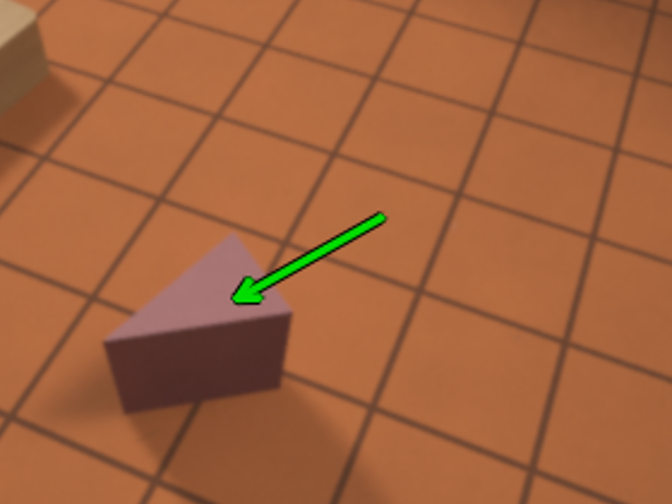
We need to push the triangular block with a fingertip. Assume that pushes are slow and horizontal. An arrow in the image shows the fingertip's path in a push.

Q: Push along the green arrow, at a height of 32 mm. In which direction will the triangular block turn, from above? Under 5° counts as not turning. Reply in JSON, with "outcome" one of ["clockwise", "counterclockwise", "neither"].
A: {"outcome": "neither"}

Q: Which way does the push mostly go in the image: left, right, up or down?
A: left

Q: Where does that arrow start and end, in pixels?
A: From (381, 217) to (237, 298)
